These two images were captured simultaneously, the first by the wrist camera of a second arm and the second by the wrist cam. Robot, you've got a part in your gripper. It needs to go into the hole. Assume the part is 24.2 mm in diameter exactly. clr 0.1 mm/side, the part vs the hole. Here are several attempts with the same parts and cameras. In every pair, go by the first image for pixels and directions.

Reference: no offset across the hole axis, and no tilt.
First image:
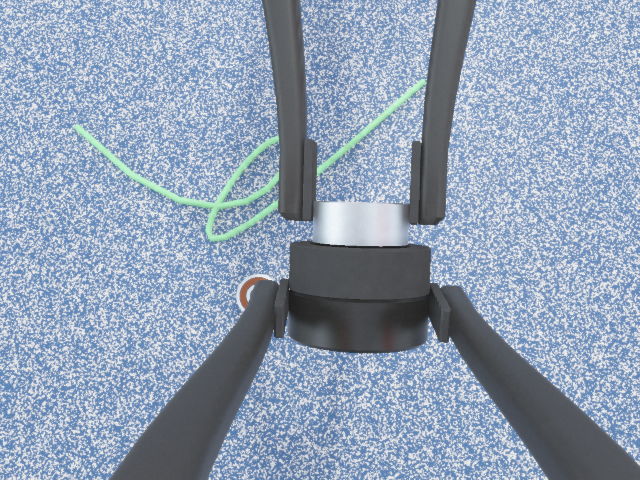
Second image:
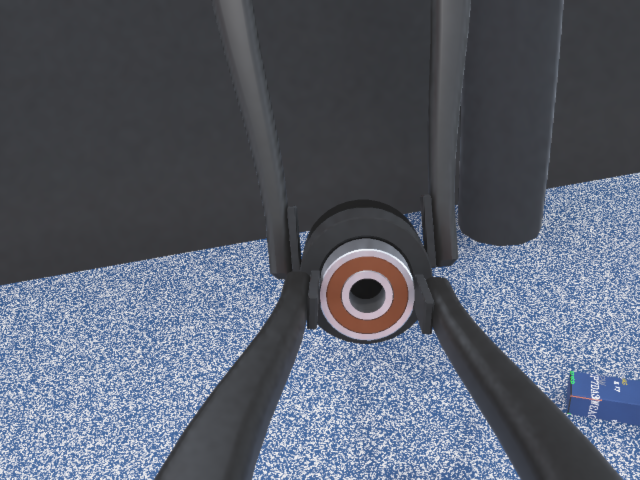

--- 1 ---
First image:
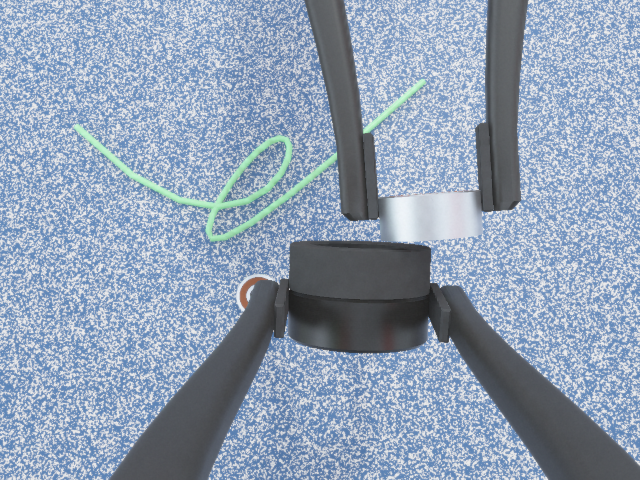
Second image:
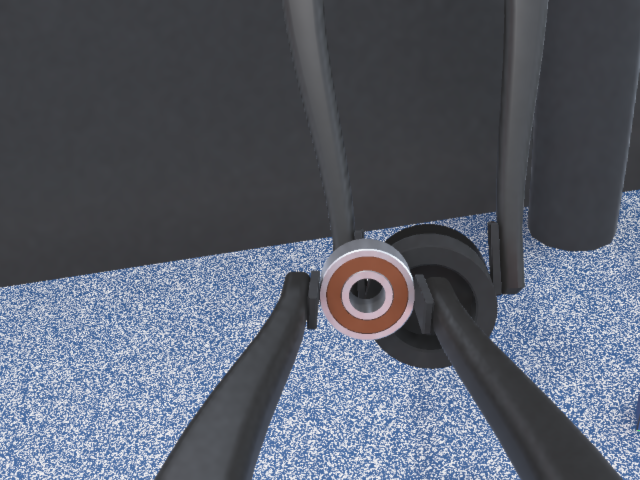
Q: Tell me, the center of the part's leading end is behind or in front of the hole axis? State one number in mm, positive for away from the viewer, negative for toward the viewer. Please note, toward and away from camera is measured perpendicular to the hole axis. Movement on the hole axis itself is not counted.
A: -7.5

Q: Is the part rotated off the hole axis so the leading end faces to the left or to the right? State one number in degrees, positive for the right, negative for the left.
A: 6
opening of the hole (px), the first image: (360, 244)
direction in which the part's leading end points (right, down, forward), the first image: [0.08, 0.99, 0.07]

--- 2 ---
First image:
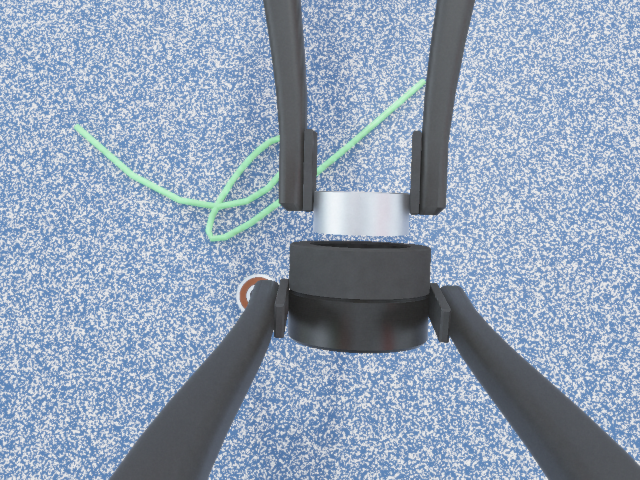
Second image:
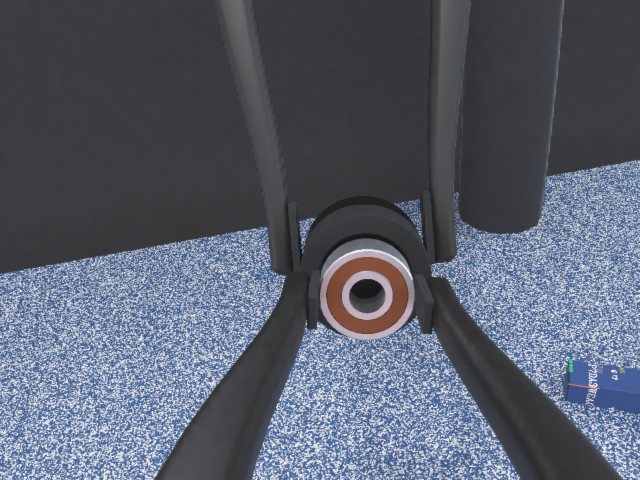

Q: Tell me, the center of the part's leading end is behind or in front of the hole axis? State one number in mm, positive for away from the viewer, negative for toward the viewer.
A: 0.0

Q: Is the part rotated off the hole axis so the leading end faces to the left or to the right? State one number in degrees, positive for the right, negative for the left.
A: 0
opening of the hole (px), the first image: (360, 244)
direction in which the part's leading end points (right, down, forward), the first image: [-0.03, 1.00, 0.06]

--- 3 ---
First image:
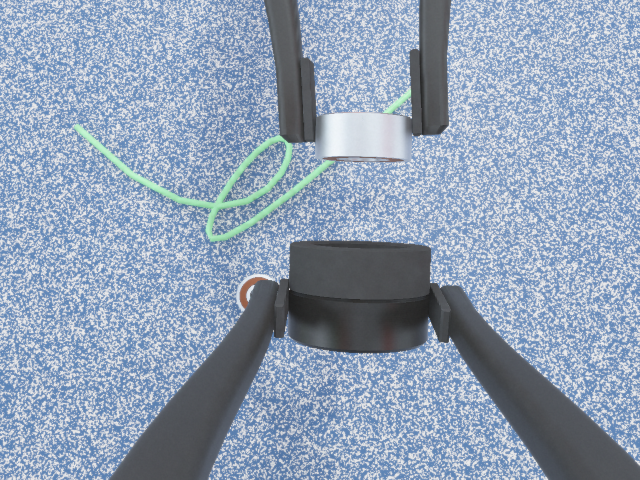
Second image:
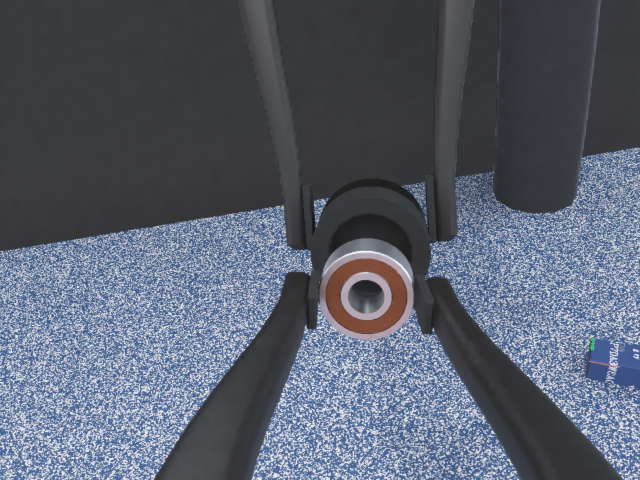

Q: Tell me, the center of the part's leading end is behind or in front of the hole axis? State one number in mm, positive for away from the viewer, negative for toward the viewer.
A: 0.0

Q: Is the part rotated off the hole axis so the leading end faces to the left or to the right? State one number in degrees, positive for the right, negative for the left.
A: 0
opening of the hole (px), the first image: (360, 244)
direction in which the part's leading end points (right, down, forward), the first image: [-0.03, 1.00, 0.06]

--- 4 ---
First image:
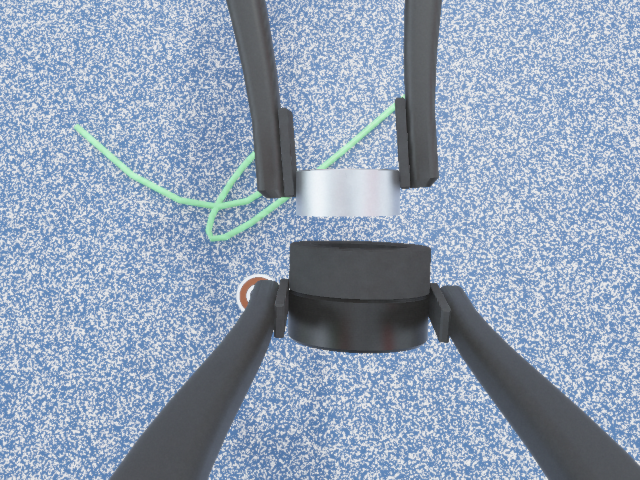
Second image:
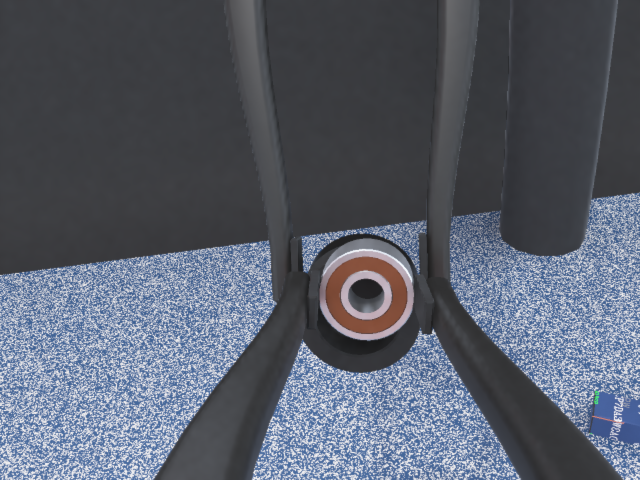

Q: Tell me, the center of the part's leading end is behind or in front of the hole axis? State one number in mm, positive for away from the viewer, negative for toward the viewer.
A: -12.8

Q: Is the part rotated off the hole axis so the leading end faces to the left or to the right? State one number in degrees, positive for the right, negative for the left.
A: 2
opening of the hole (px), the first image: (360, 244)
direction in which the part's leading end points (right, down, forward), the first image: [0.00, 1.00, 0.07]

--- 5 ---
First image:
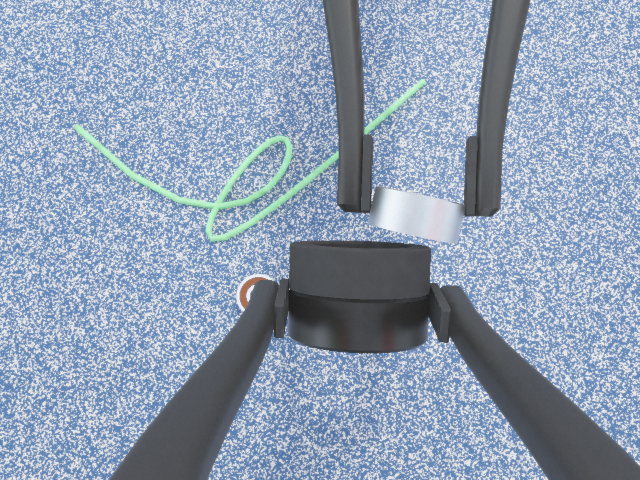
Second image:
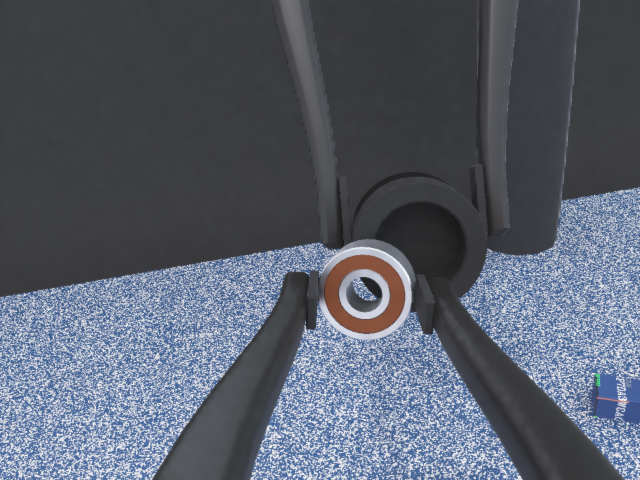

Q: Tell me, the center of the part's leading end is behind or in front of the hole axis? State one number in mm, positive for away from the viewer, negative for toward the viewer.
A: 9.1

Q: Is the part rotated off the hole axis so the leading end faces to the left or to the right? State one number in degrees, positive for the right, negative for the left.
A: -11
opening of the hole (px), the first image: (360, 244)
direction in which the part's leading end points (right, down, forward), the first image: [-0.21, 0.97, 0.08]
